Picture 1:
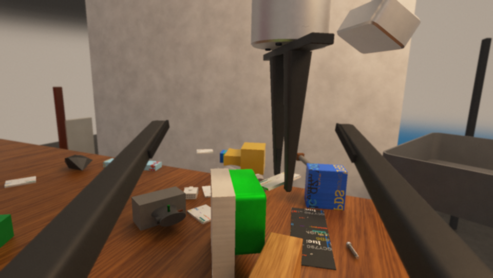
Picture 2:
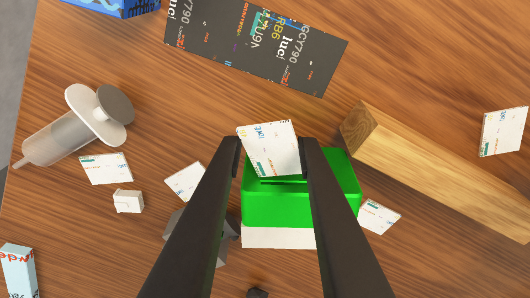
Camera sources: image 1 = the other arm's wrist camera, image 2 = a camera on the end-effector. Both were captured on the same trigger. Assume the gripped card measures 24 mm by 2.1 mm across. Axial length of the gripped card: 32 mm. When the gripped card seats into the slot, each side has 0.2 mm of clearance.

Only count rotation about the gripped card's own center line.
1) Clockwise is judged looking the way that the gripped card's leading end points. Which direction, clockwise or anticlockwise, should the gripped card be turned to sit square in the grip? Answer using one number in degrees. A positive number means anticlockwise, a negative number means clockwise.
8
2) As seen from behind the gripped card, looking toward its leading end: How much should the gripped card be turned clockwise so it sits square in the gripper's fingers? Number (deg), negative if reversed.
-8
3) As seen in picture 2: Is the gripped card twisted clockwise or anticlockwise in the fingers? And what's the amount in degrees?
Clockwise, 8°
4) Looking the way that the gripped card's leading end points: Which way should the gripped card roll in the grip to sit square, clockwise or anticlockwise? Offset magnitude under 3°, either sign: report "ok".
Anticlockwise
